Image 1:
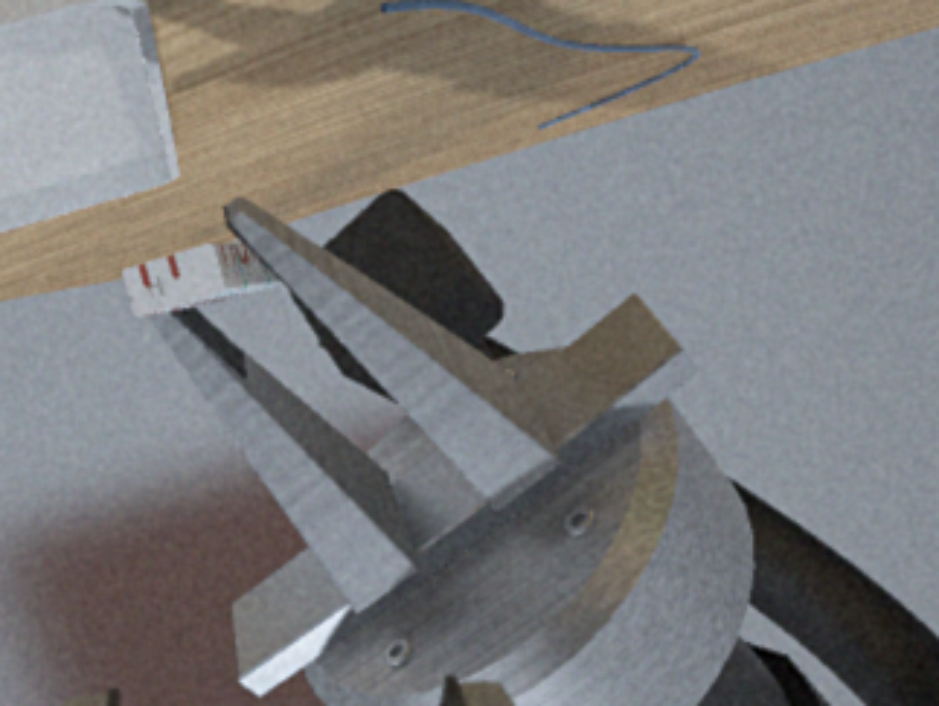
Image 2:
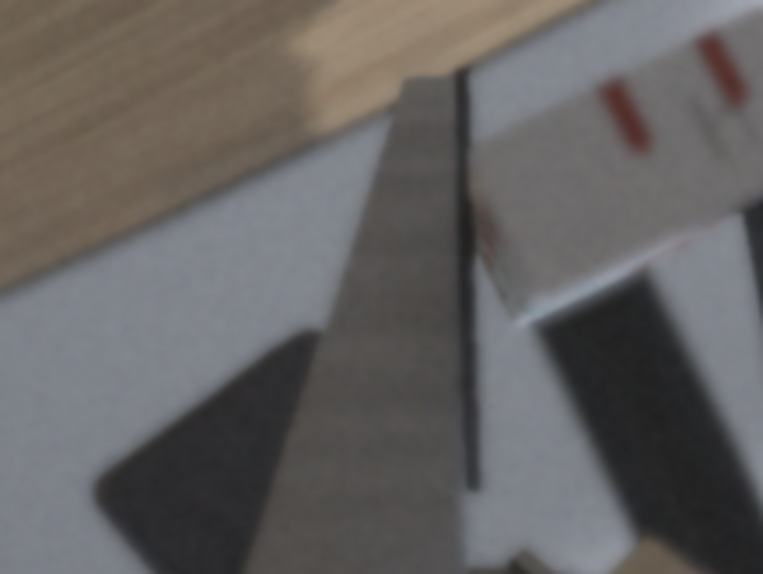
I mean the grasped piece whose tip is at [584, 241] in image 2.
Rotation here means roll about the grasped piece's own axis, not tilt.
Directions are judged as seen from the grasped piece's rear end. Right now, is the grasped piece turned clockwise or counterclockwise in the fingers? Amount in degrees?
24° counterclockwise
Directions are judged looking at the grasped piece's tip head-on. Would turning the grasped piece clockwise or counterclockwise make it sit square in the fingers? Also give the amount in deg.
24° counterclockwise
